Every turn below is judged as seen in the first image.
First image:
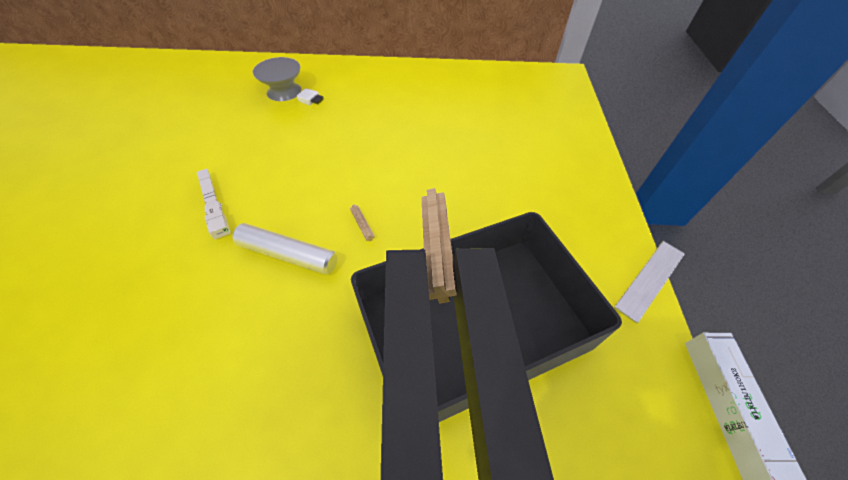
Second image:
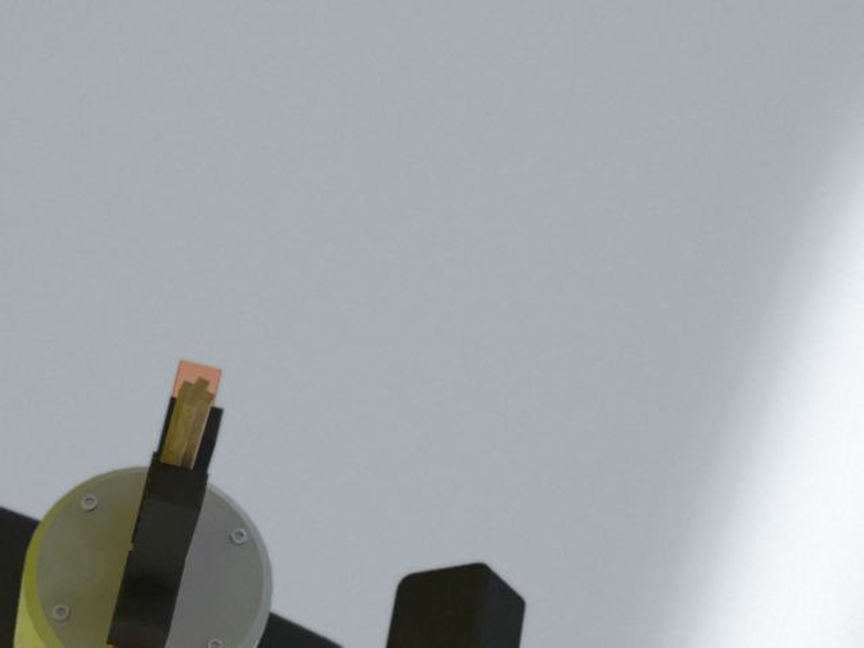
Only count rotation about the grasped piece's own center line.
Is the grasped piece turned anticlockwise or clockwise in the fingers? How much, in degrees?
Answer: Anticlockwise, 15°

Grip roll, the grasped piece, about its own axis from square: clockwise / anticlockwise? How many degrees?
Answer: Anticlockwise, 15°

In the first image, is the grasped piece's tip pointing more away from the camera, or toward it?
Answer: Away
